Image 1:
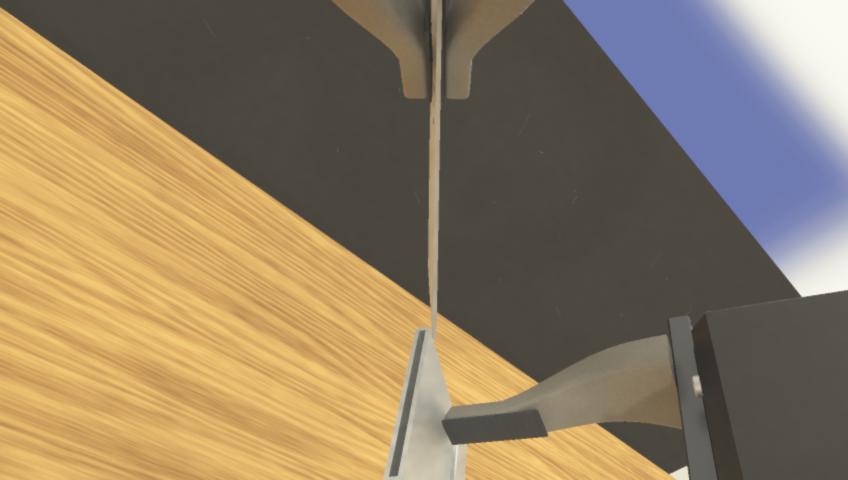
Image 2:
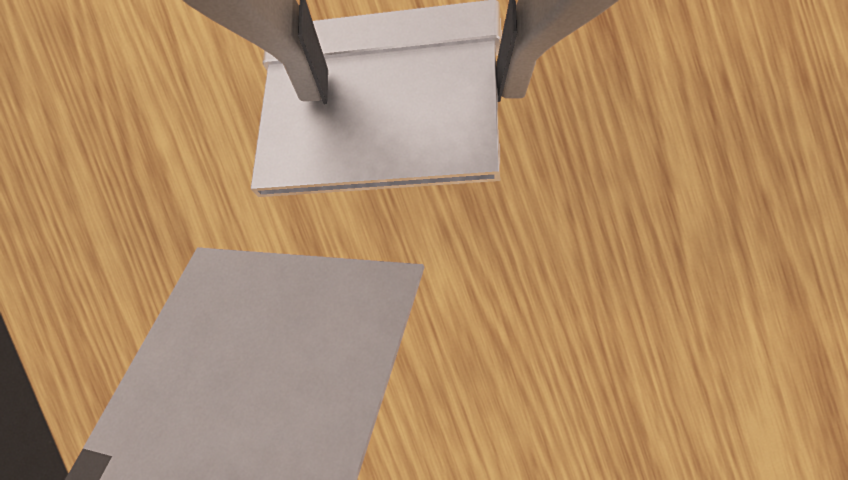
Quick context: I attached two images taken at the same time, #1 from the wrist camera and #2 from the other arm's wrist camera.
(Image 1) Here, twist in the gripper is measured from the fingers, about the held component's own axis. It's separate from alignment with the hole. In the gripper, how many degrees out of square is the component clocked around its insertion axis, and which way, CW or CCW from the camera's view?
3° CCW
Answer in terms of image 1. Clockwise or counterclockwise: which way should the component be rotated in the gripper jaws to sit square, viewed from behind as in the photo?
Clockwise
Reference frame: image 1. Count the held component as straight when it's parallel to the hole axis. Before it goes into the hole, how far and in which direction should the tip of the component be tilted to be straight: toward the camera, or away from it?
9° away from the camera
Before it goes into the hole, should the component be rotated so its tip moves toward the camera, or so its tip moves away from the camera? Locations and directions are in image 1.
It should be rotated so its tip moves away from the camera.
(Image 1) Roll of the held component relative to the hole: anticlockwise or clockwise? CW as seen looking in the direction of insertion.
anticlockwise
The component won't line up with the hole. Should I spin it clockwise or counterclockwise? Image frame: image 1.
Spin it 8° clockwise.
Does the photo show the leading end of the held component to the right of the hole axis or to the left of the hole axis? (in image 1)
right
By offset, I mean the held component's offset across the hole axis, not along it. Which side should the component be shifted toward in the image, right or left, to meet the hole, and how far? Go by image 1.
Left, 12.2 mm
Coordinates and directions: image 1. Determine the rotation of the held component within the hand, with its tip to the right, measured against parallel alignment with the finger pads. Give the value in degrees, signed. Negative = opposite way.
0
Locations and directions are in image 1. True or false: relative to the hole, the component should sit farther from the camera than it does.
False
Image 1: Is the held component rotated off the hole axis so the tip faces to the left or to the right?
left
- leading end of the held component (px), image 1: [431, 297]
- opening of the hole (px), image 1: [410, 391]
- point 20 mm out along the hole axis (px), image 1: [390, 327]
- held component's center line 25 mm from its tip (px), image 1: [432, 201]
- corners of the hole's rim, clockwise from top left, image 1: [419, 331], [425, 330], [398, 474], [389, 475]
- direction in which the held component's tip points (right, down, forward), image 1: [-0.01, 0.97, 0.24]
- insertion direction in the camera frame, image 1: [0.24, 0.88, 0.40]
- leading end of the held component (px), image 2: [301, 255]
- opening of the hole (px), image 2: [372, 184]
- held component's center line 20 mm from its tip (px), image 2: [261, 344]
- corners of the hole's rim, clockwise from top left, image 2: [258, 190], [492, 174], [493, 178], [262, 194]
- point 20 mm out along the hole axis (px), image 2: [368, 267]
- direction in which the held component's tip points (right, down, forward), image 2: [0.26, -0.81, 0.53]
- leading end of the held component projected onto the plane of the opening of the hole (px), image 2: [310, 168]
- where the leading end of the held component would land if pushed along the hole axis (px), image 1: [448, 359]
